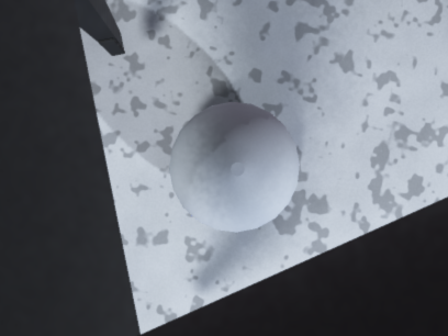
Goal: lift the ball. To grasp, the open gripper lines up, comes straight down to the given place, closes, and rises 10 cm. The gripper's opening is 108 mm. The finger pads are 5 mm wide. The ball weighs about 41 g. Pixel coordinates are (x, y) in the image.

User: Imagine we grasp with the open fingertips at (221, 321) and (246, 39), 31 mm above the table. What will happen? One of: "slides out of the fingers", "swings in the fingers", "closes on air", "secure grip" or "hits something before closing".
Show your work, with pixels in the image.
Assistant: Way in: clear.
The fingers overlap it by 20 mm from their tips.
Width at the pads: 48 mm
Once gripped, the pads press on it about 10° from head-on.
Weight: about 41 g
Center of mass: (234, 166), 0 mm horizontally from the middle of where it's gripped
The pads can hold that.
Answer: secure grip
